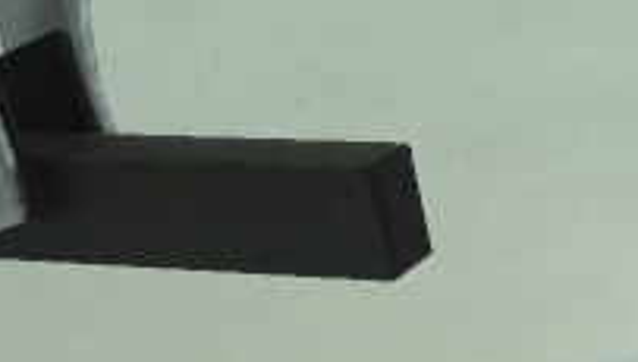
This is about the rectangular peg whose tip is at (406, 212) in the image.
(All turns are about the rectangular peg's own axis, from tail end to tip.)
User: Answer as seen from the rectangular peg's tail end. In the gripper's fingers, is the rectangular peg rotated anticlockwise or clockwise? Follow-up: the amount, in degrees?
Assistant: clockwise, 14.0 degrees
